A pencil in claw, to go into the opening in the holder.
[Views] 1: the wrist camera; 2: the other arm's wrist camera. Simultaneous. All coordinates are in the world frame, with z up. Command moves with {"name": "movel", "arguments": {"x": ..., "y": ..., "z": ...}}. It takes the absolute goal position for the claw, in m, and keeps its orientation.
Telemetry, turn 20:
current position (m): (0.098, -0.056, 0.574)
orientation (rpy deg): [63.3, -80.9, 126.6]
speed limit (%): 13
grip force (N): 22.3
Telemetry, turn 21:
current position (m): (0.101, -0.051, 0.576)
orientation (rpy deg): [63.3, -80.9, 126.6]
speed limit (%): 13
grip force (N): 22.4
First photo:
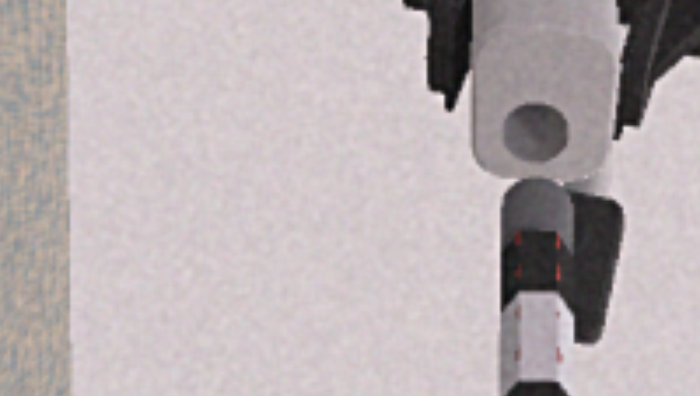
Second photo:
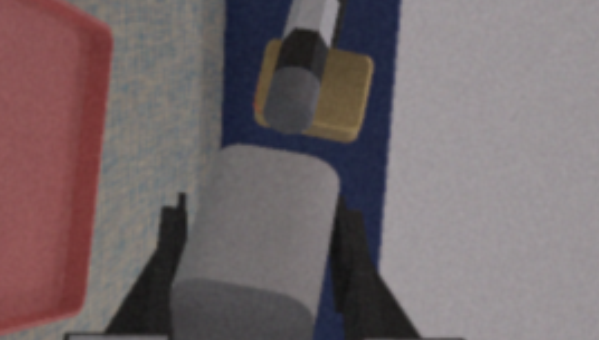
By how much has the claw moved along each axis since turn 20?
(0.003, 0.005, 0.002)
